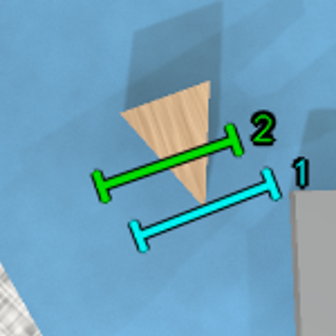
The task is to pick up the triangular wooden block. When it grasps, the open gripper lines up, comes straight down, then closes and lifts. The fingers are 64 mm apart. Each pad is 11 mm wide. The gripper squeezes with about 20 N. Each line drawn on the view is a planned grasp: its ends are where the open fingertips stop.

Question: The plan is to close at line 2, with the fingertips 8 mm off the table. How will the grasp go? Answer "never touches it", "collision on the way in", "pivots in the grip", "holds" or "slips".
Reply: holds
